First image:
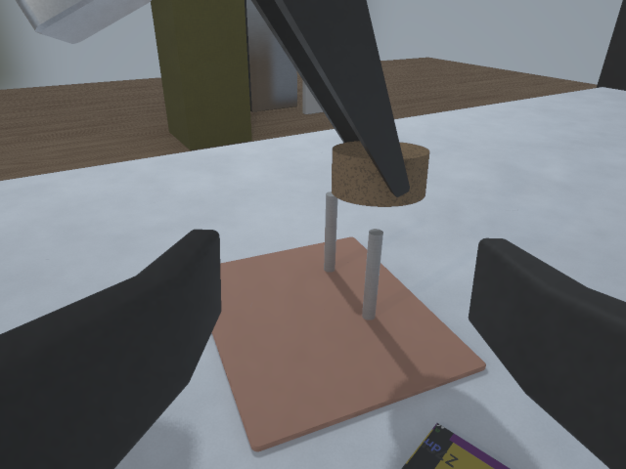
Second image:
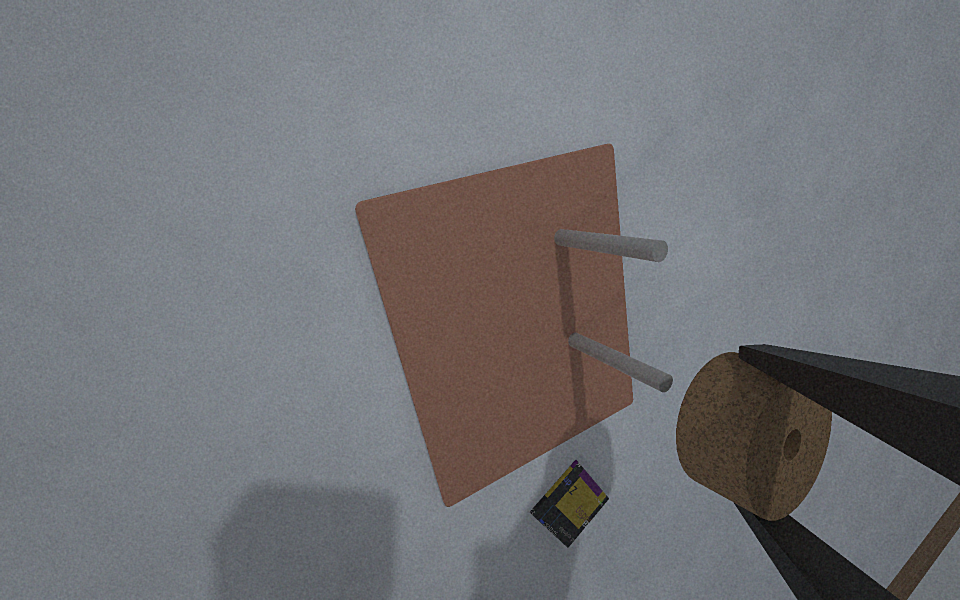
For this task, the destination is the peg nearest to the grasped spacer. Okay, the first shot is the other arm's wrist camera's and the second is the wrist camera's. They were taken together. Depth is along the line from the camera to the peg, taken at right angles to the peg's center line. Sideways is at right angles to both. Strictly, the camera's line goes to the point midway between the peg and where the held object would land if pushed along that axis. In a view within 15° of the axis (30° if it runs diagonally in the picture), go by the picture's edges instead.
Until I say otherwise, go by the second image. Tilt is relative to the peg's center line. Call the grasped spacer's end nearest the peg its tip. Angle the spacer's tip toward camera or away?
toward
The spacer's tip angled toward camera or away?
away
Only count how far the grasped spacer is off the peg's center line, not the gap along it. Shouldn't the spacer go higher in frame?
Yes
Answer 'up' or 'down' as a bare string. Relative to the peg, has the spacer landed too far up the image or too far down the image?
down
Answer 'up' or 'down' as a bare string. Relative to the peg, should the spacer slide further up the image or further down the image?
up
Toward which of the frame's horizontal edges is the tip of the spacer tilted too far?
Toward the bottom edge
